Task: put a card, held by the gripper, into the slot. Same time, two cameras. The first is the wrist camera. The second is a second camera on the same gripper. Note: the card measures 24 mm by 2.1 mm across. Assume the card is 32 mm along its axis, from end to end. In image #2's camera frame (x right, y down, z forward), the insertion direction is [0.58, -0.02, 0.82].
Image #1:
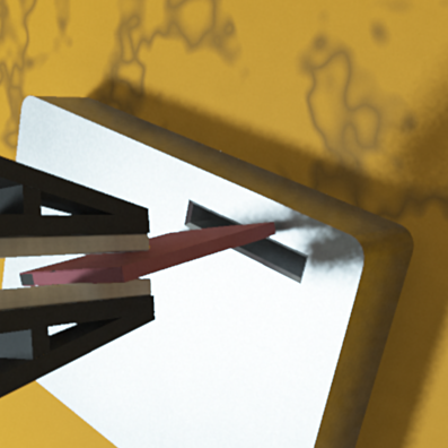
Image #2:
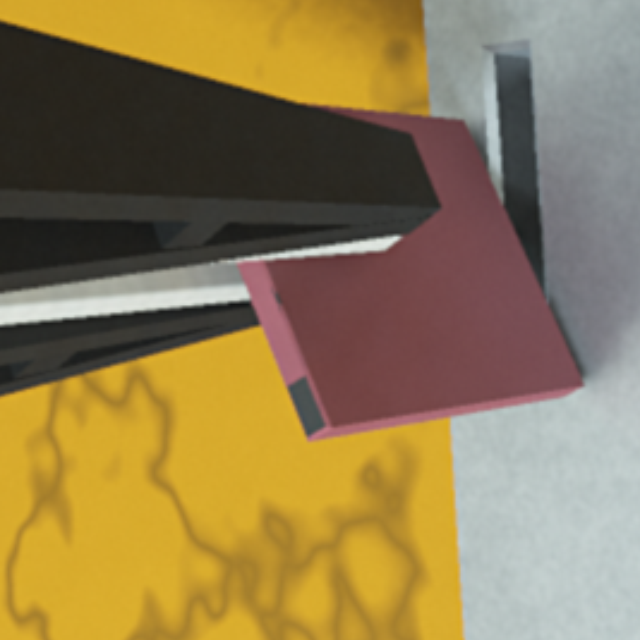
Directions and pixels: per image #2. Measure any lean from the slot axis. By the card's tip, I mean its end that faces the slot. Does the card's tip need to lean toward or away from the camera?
It needs to lean toward the camera.
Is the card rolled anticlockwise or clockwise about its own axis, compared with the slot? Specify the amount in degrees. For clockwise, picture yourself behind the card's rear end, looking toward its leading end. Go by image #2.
anticlockwise, 25°
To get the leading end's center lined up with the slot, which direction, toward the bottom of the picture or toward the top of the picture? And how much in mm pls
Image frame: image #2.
up, 3.9 mm
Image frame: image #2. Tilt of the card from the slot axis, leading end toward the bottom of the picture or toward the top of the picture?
down
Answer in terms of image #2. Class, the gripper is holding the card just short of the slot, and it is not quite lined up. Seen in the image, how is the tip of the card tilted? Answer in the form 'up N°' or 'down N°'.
down 2°
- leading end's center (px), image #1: [220, 232]
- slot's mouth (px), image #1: [241, 239]
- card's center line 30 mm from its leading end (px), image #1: [78, 274]
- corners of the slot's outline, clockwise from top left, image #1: [190, 203], [303, 257], [298, 279], [187, 222]
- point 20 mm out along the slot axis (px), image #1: [152, 254]
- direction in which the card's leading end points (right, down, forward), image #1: [0.66, -0.21, 0.72]
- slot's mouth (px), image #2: [516, 207]
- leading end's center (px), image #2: [514, 255]
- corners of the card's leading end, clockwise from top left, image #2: [446, 132], [465, 119], [586, 385], [565, 397]
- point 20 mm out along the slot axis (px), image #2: [349, 214]
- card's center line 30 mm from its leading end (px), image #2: [268, 261]
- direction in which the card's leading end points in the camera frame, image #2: [0.51, 0.02, 0.86]
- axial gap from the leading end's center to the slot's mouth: 1.0 mm
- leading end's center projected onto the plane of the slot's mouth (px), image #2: [522, 255]
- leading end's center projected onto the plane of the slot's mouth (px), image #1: [224, 232]
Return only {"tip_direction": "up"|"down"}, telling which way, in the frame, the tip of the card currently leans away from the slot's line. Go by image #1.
{"tip_direction": "up"}
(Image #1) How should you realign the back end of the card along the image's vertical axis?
Tilt it up
